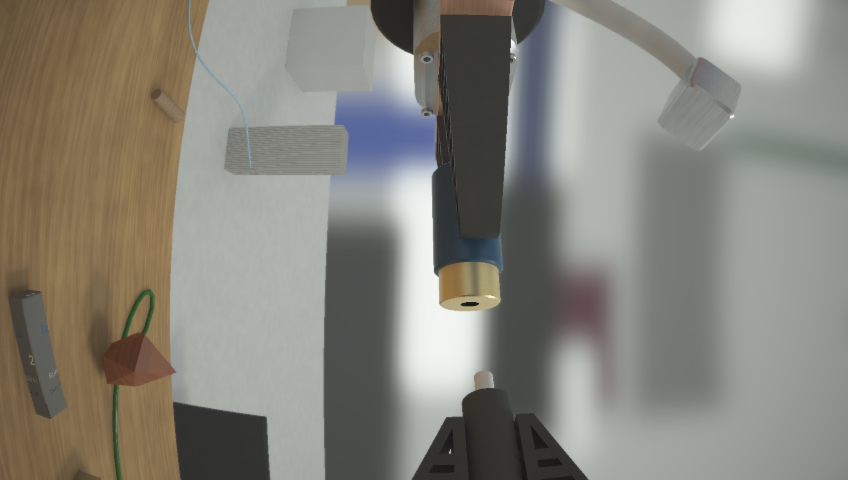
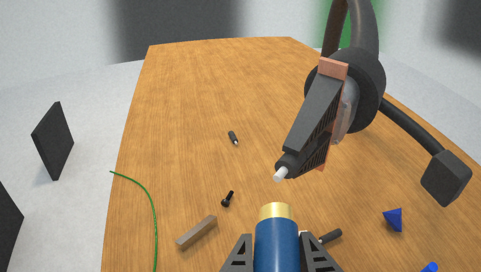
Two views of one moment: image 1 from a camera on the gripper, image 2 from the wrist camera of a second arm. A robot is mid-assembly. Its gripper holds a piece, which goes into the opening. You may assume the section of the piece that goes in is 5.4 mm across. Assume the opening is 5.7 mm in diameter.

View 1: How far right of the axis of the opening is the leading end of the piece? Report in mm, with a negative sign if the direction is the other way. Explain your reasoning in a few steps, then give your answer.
Tip at x=483, y=375, opening at x=469, y=304
Gap along the axis ≈ 21.6 mm
Pushed straight in, it lands at x=479, y=304
Its miss has a component of 10.1 px right
Scale that way ≈ 3.34 px/mm
Offset = 10.1 / 3.34 = 3.0 mm
=> 3.0
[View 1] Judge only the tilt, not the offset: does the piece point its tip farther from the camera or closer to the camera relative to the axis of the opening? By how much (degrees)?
31 deg farther
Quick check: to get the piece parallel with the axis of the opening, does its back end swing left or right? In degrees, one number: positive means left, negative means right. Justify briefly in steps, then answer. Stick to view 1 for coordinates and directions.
Tip at x=483, y=375
30 mm back along its center line: x=493, y=469
If it were straight, that would be at x=486, y=478
The difference has a component of 6.2 px right
At about 3.79 px/mm, that's 6.2 / 3.79 = 1.6 mm
Its back end leans asin(1.6 / 30) = 3° that way, so its tip points left
=> 3
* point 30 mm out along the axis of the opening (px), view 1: x=473, y=405
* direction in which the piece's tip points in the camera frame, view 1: [0.00, -0.59, 0.81]
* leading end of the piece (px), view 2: x=276, y=179
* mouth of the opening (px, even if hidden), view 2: x=276, y=212
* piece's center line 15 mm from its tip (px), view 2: x=288, y=164
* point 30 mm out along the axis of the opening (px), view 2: x=275, y=172
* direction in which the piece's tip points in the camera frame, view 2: [-0.59, 0.48, -0.65]
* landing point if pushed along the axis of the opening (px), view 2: x=277, y=209
